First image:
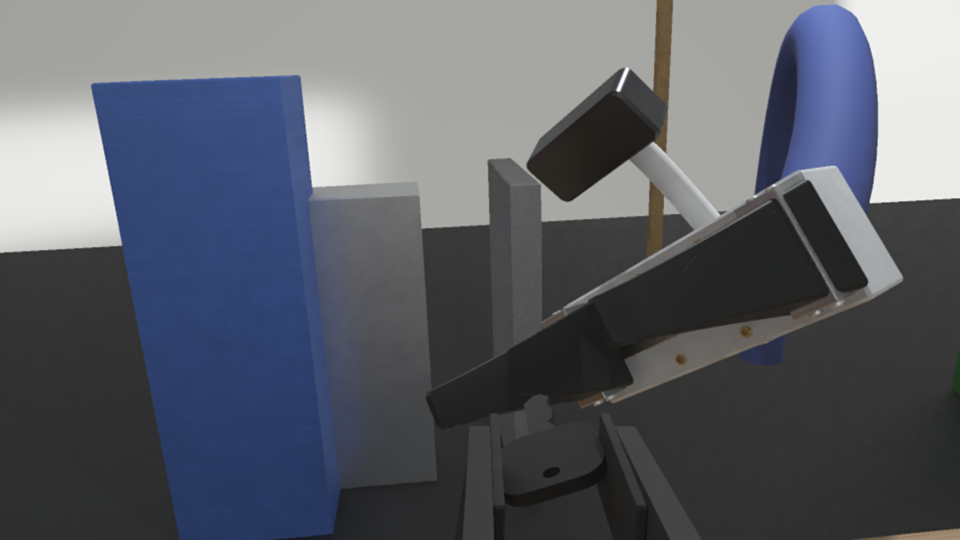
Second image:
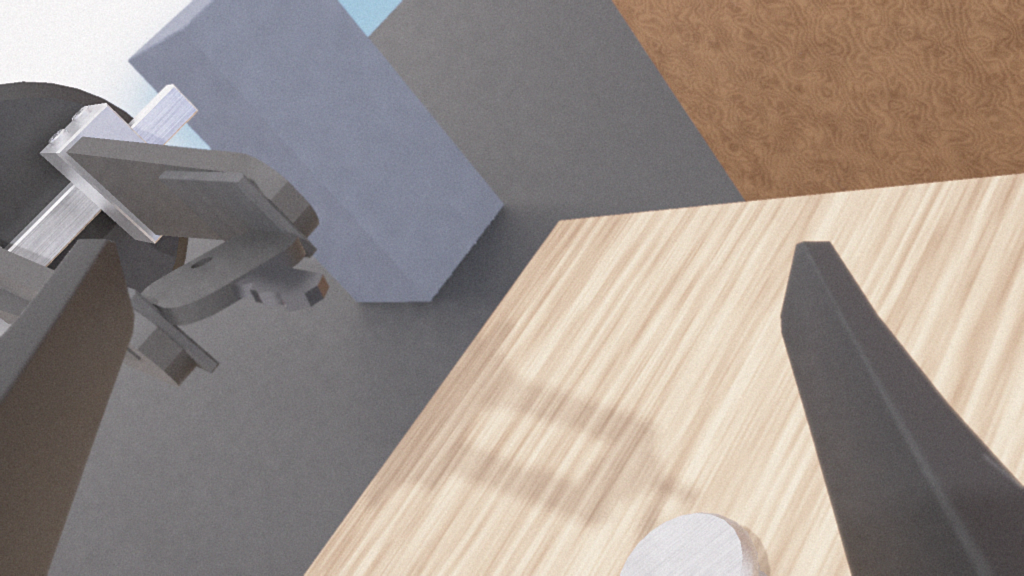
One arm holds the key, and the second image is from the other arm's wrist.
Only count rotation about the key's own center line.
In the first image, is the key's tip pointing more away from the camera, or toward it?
away
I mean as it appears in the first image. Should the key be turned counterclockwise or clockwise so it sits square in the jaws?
clockwise
